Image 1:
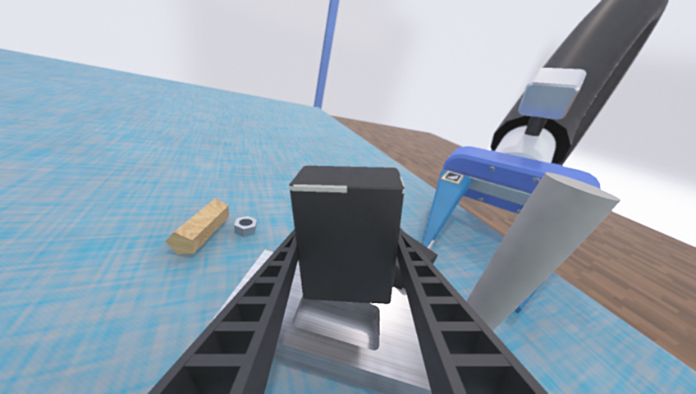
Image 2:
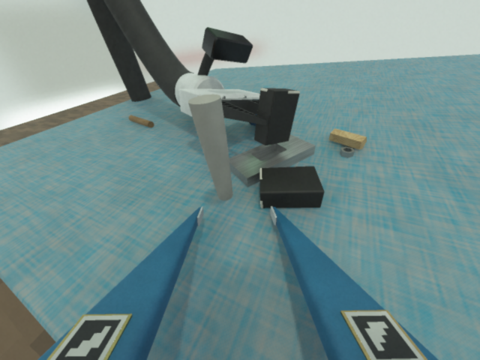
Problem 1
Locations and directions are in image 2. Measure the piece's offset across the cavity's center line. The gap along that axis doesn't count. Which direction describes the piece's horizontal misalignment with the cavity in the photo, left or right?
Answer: Right

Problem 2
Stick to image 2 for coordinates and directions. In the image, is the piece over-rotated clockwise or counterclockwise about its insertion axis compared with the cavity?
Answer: counterclockwise

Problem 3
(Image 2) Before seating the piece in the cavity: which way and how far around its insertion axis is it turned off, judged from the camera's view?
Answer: counterclockwise 4°

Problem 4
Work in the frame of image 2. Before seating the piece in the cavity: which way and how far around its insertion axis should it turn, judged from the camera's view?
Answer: clockwise 4°

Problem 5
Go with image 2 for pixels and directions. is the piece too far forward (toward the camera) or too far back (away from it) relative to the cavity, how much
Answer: too far forward, 3 mm

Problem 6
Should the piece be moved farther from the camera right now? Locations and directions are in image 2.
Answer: Yes

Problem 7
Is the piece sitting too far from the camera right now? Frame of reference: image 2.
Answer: No

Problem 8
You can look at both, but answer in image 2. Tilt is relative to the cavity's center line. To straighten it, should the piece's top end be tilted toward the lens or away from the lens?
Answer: Toward the lens, 9 degrees.

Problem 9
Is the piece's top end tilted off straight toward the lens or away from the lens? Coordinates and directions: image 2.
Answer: Away from the lens, 9 degrees.

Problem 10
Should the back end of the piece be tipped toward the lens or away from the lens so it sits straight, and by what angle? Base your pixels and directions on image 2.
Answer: Toward the lens, 9°

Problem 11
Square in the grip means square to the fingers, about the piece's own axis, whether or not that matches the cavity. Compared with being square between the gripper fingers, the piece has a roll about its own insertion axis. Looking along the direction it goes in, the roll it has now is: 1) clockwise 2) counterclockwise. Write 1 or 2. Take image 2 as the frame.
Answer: 1

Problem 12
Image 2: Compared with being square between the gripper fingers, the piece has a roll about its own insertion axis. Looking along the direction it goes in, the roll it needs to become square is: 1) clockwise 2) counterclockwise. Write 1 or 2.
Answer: 2

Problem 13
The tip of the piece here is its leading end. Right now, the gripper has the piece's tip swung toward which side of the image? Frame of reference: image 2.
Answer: Left

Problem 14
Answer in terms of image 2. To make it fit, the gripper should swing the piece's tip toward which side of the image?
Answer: Right

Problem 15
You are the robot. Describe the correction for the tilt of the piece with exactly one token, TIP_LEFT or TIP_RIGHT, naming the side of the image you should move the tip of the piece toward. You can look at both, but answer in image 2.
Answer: TIP_RIGHT
